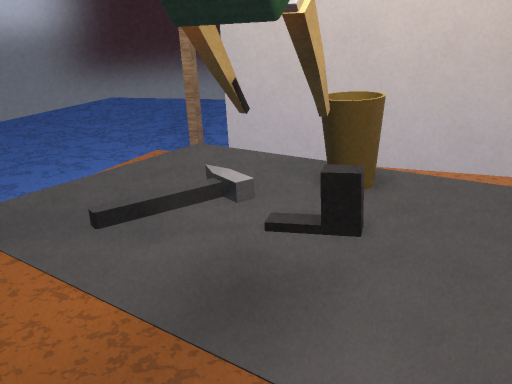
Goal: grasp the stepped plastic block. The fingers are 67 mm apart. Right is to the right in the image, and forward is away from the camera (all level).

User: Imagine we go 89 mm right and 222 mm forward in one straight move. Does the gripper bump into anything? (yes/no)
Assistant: no
